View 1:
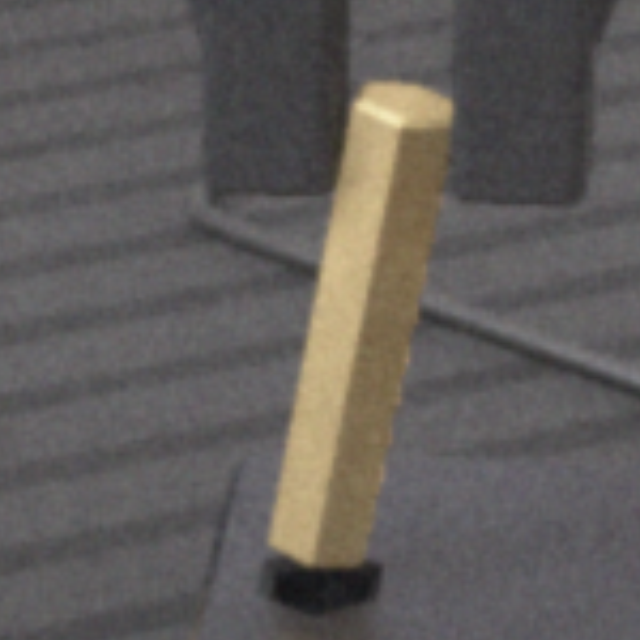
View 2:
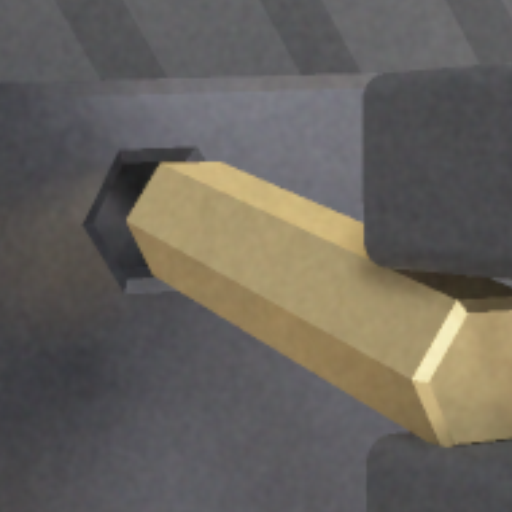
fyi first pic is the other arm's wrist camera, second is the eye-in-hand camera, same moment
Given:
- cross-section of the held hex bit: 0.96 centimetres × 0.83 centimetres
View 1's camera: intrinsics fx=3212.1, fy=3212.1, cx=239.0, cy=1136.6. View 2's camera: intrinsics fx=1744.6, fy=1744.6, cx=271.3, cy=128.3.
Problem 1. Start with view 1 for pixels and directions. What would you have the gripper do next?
Tilt the held hex bit's back end 11 degrees left and 2 degrees toward the camera, pivoting on its leading end. Shift the held hex bit 1 mm toward the camera. Then push it straight in.
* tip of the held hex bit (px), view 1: [317, 547]
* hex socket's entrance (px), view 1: [320, 580]
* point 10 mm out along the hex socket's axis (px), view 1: [319, 477]
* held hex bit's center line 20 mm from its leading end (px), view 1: [361, 334]
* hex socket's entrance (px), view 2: [161, 219]
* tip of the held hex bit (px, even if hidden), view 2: [183, 216]
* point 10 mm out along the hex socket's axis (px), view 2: [211, 224]
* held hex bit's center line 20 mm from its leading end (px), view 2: [314, 283]
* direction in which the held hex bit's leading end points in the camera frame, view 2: [-0.46, -0.17, 0.87]
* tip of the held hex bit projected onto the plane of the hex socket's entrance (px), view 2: [170, 215]
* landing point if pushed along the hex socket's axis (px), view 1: [317, 575]
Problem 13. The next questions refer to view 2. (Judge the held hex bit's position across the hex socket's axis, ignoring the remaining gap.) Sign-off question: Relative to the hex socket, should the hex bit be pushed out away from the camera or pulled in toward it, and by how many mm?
In toward the camera, 1 mm
